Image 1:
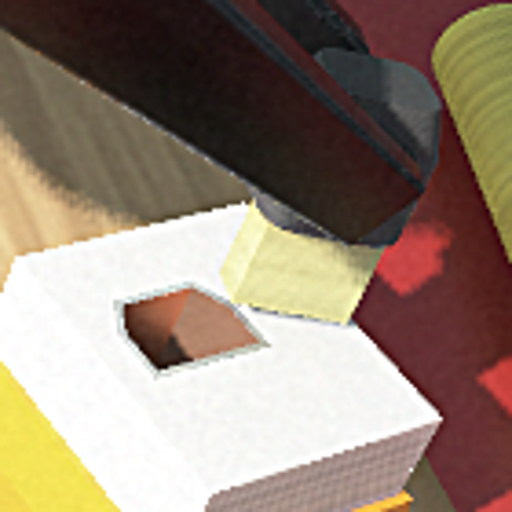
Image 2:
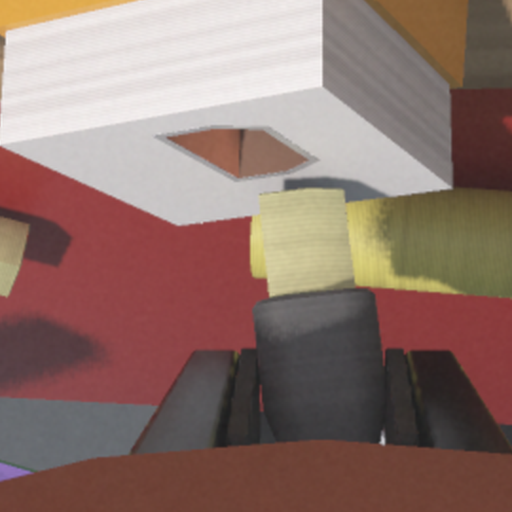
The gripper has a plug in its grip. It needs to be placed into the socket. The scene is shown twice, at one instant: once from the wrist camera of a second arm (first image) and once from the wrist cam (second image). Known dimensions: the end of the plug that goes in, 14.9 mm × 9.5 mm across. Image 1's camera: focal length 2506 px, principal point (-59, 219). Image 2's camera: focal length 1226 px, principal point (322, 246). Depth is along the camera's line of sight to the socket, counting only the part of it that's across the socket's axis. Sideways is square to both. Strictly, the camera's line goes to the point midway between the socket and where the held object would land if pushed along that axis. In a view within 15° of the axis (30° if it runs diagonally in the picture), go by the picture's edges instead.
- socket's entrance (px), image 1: (183, 326)
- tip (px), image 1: (277, 289)
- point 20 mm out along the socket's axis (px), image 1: (244, 195)
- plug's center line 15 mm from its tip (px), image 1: (328, 185)
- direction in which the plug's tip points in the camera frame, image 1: [-0.31, 0.80, 0.51]
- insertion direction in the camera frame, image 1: [-0.27, 0.74, 0.62]
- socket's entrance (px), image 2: (244, 152)
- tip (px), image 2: (301, 203)
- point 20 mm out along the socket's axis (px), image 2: (241, 336)
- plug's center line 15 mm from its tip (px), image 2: (316, 330)
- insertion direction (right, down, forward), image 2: [0.00, -0.97, 0.25]
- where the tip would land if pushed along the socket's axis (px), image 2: (301, 186)
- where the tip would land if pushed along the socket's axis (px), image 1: (271, 302)
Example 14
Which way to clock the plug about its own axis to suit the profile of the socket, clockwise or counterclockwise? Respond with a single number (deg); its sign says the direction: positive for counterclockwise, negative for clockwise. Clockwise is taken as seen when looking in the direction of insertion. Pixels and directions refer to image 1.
+26
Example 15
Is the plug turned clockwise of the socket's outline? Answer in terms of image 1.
Yes.
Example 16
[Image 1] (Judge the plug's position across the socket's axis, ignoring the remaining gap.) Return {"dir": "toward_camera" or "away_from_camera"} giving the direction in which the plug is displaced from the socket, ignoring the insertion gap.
{"dir": "away_from_camera"}
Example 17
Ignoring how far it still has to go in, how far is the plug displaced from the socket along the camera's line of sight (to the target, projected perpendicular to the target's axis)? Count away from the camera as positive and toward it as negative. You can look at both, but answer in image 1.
+11.2 mm
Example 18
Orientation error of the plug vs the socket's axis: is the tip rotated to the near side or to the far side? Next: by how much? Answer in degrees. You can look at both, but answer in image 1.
8° to the near side
